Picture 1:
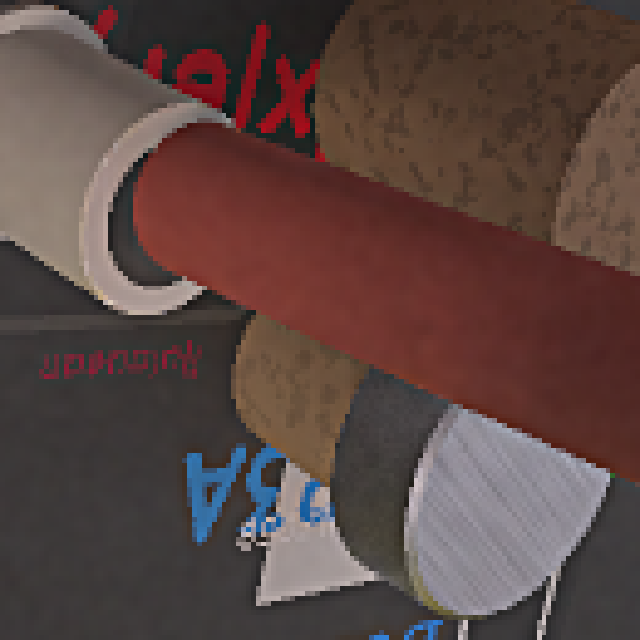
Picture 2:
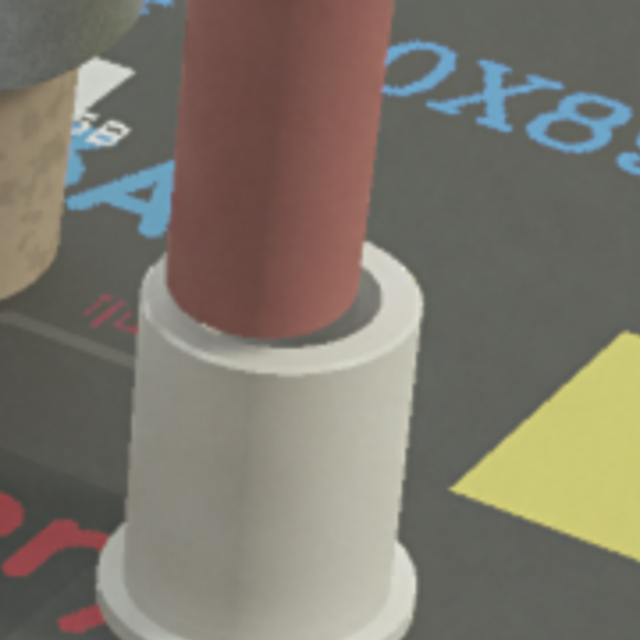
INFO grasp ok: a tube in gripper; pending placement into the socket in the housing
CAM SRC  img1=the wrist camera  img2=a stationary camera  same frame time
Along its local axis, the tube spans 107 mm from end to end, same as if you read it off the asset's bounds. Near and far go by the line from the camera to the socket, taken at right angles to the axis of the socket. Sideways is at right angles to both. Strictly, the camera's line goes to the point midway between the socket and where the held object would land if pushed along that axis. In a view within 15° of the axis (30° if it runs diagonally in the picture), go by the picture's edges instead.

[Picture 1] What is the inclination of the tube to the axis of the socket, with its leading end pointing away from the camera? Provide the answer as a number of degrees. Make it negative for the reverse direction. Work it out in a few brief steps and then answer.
Leading end at [196, 197]
50 mm back along its center line: [564, 349]
If it were straight, that would be at [580, 404]
The difference has a component of 35.5 px closer to the camera
At about 6.97 px/mm, that's 35.5 / 6.97 = 5.1 mm
Its rear end leans asin(5.1 / 50) = 6° that way, so its leading end points farther from the camera
=> +6
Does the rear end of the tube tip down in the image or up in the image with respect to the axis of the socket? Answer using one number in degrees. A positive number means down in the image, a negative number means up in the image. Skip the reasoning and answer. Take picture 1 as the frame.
-4
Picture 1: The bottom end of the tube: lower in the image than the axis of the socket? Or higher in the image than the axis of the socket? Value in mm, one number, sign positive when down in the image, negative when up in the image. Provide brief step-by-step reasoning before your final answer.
Leading end at [196, 197], socket at [171, 212]
Gap along the axis ≈ 2.6 mm
Pushed straight in, it lands at [180, 188]
Its miss has a component of 25.5 px up in the image
Scale that way ≈ 10.33 px/mm
Offset = 25.5 / 10.33 = 2.5 mm
=> -2.5
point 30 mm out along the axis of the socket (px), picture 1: [377, 329]
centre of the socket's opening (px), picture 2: [280, 294]
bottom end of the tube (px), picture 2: [261, 277]
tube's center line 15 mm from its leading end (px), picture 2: [277, 121]
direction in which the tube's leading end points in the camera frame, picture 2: [0.07, 0.68, 0.73]
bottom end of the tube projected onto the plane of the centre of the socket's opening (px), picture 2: [259, 306]
